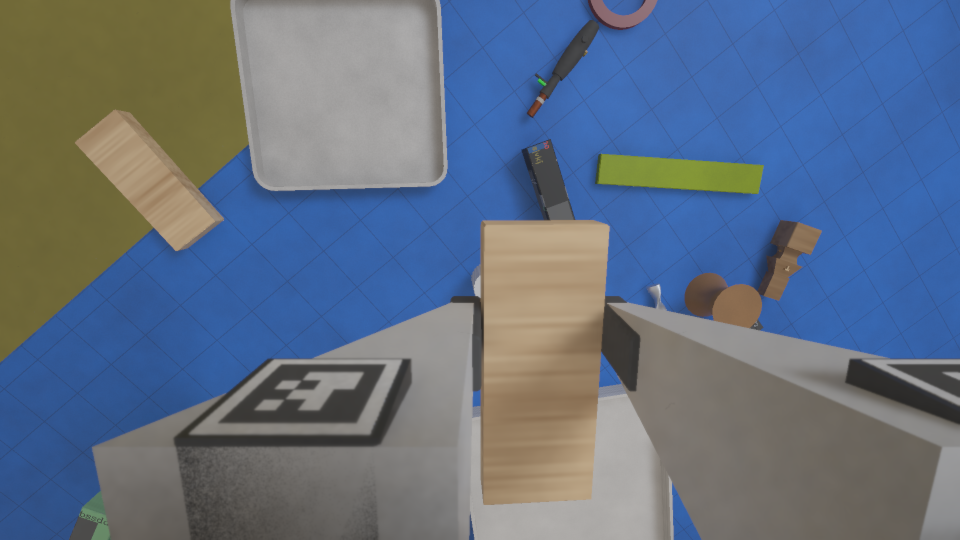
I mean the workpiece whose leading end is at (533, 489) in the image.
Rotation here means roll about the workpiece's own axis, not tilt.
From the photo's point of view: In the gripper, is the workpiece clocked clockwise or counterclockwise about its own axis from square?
Counterclockwise

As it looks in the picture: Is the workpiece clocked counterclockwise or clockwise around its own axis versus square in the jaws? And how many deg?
Counterclockwise, 4.2°

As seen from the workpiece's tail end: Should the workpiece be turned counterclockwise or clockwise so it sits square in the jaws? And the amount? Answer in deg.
Clockwise, 4.2°
